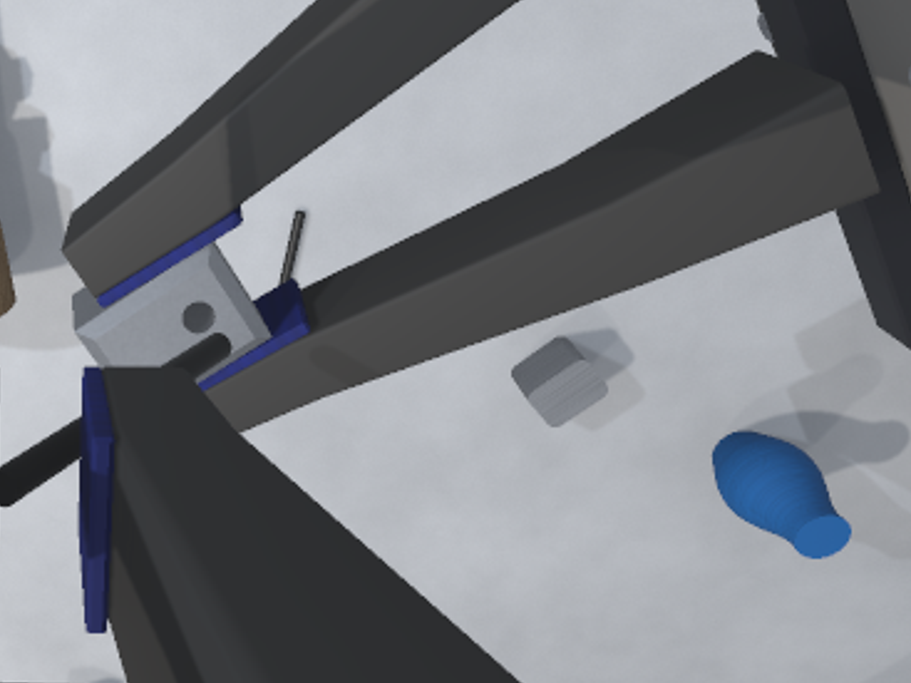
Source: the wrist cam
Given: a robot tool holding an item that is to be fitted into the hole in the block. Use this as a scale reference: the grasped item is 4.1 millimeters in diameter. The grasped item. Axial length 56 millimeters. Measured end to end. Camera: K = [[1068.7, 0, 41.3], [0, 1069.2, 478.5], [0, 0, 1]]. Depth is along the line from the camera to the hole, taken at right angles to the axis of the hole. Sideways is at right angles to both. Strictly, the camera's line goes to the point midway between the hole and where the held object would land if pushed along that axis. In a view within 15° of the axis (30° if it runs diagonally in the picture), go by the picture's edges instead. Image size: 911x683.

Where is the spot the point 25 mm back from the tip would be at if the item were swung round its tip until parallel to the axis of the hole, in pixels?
[247, 417]
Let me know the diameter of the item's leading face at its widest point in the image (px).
28
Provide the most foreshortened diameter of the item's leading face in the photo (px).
25
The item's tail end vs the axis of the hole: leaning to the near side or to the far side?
Near side
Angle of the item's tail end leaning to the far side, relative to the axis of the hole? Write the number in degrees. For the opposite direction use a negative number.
-16
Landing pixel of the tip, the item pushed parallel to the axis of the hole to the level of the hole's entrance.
[206, 317]
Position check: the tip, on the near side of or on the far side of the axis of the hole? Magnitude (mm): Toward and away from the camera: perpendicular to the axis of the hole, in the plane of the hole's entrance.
0.5 mm to the far side
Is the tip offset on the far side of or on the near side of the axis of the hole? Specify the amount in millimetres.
0.5 mm to the far side
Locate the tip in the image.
[218, 346]
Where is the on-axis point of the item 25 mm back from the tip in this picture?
[138, 398]
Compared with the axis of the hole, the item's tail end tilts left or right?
Left
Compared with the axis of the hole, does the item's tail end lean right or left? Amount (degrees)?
28° left
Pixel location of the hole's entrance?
[198, 317]
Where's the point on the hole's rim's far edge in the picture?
[204, 332]
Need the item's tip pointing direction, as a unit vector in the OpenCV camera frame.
[0.53, -0.36, 0.77]
